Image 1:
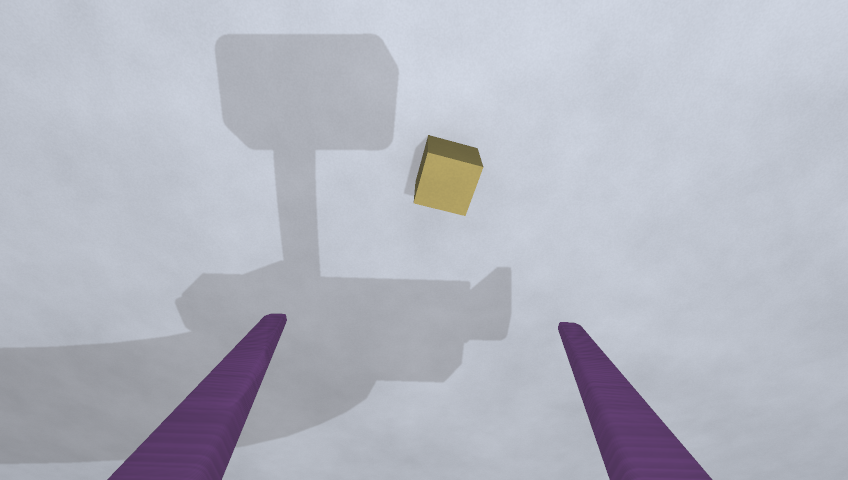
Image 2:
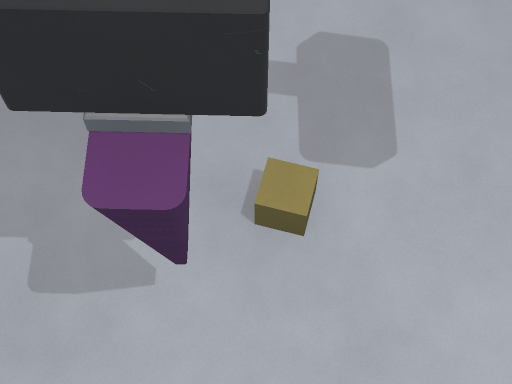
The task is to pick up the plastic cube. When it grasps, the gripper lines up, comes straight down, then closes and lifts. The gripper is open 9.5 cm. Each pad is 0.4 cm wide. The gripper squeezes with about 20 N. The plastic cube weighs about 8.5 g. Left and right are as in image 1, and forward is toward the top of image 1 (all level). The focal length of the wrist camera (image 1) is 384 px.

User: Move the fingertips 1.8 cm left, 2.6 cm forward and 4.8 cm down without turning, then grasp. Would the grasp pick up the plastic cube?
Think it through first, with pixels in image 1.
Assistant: Open fingertips: (269, 190) and (495, 197)
Their height above the table: 0.8 cm
Way in: clear.
The fingers overlap it by 1.3 cm from their tips.
They only catch its edge, so the first finger pushes it aside.
Answer: No
